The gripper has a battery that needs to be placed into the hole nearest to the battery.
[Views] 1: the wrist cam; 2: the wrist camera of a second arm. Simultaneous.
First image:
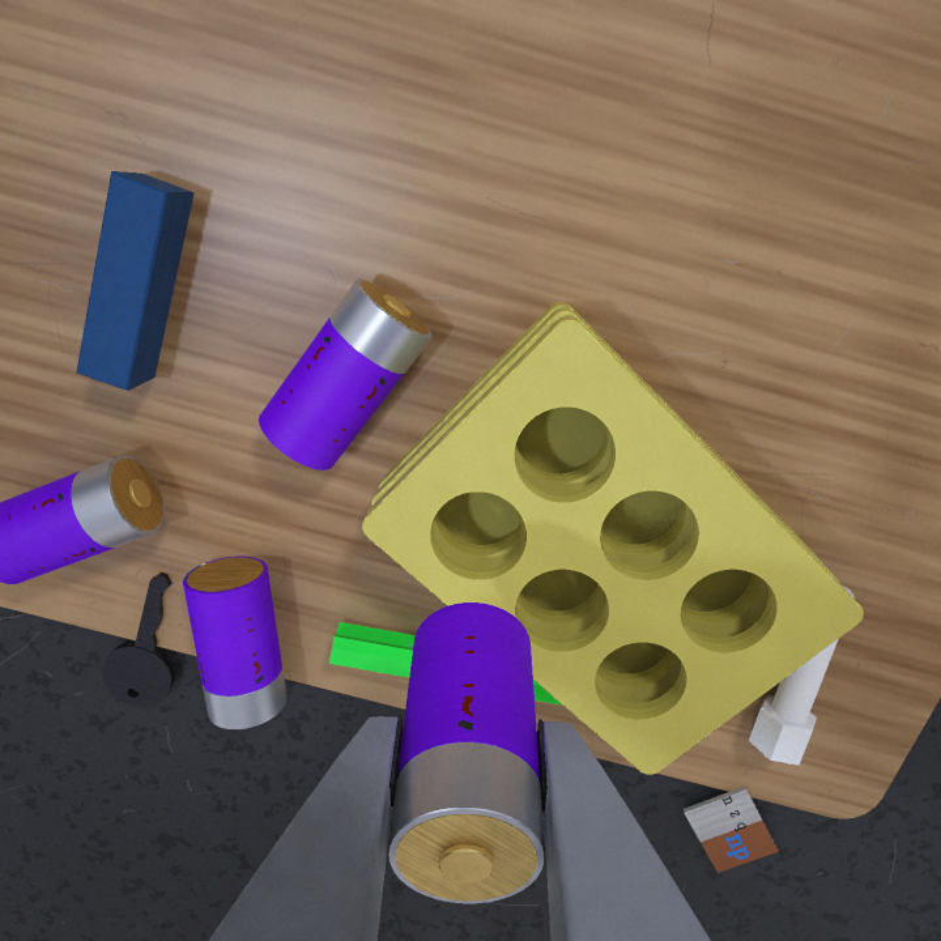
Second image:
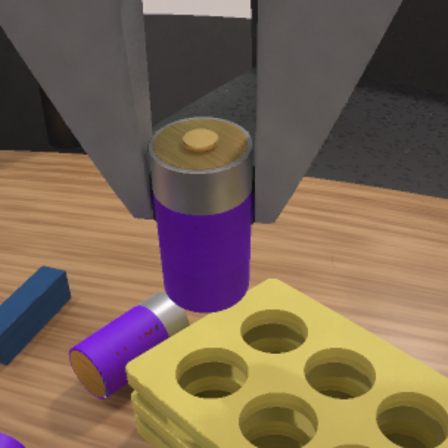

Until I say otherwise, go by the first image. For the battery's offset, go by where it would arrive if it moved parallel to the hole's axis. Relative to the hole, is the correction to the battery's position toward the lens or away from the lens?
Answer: Toward the lens

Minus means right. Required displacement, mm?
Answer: 0.8 mm

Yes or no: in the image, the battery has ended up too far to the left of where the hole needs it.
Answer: No

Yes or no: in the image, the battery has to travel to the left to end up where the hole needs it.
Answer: Yes

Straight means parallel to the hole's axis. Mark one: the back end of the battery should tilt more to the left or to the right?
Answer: left

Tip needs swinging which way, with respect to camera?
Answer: Away from the camera.
